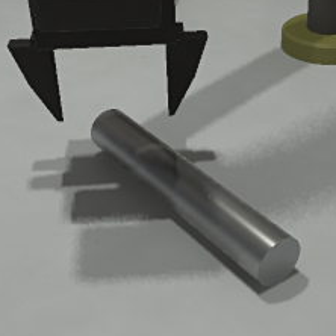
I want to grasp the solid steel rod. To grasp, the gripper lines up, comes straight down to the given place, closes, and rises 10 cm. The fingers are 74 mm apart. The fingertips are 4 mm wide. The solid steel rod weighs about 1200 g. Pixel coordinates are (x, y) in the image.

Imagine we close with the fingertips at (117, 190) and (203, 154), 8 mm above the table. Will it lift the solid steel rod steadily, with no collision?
No.
